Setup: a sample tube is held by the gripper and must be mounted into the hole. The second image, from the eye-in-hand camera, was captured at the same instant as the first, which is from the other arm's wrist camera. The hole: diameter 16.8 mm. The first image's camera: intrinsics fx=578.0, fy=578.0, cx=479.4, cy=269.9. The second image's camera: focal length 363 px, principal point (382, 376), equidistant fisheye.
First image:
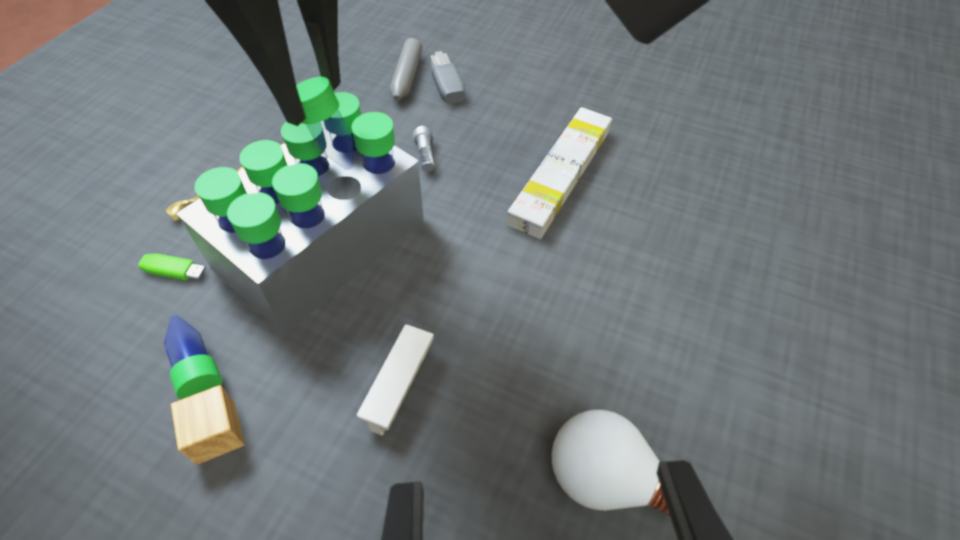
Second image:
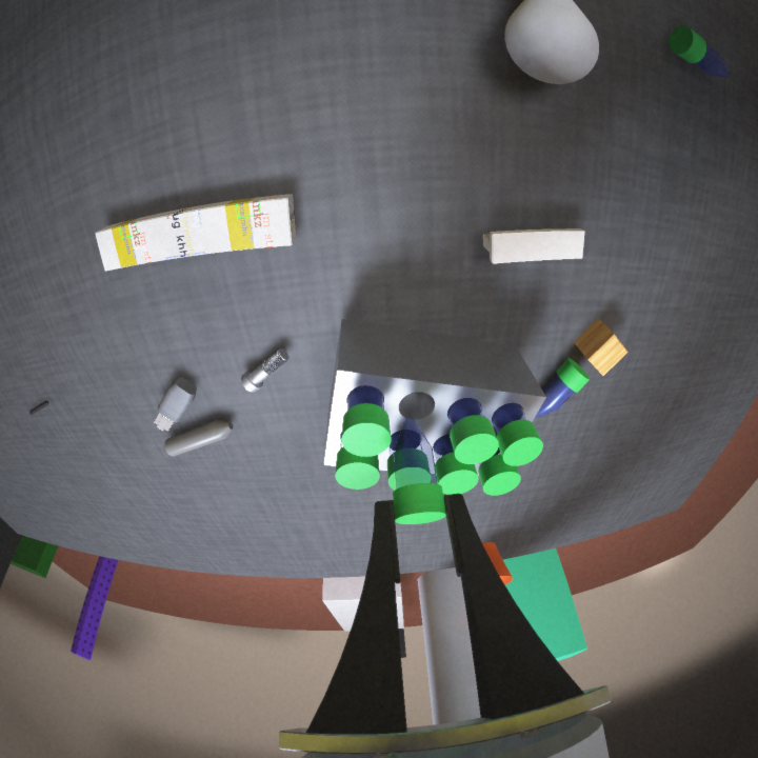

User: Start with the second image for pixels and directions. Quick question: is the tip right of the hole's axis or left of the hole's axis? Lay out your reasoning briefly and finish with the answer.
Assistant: Tip at (409, 419), hole at (416, 406)
Gap along the axis ≈ 10.2 mm
Pushed straight in, it lands at (406, 404)
Its miss has a component of 9.7 px left
Scale that way ≈ 2.23 px/mm
Offset = 9.7 / 2.23 = 4.3 mm
So: Left
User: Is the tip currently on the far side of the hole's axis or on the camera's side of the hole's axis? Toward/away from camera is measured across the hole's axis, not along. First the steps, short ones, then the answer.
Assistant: The second image: tip at (409, 419), hole at (416, 406)
The first image: tip at (349, 168), hole at (344, 187)
Let g be the gap along the axis, d the offset away from the second image's camera, and s the offset to the right in the second image
s ≈ -4.3 mm
In the second image it looks 5.1 mm out along the axis: 0.68 g + 0.74 d + 0.01 s = 5.1
In the first image it looks 4.5 mm across the axis (right is positive): -0.81 d - 0.59 s = 4.5
Solving: g = 10.2 mm, d = -2.4 mm
So: Camera's side
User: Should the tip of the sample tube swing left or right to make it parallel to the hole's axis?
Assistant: Left
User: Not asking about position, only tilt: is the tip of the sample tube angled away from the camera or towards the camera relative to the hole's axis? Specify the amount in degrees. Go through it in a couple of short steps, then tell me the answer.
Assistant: Tip at (409, 419)
30 mm back along its center line: (417, 487)
If it were straight, that would be at (417, 476)
The difference has a component of 13.6 px away from the camera
At about 1.53 px/mm, that's 13.6 / 1.53 = 8.9 mm
Its rear end leans asin(8.9 / 30) = 17° that way, so its tip points towards the camera
So: Towards, 17°
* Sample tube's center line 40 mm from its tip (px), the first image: (310, 95)
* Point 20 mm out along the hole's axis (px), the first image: (336, 157)
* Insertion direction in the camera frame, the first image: [-0.01, 0.58, 0.81]
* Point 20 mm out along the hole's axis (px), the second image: (422, 438)
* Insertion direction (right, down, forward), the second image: [-0.05, -0.60, 0.80]
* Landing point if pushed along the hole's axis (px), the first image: (352, 182)
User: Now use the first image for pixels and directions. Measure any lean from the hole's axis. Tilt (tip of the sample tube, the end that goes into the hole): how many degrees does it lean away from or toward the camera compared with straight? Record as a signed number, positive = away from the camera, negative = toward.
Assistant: -12°
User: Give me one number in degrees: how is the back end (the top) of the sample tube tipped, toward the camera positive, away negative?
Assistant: -12°
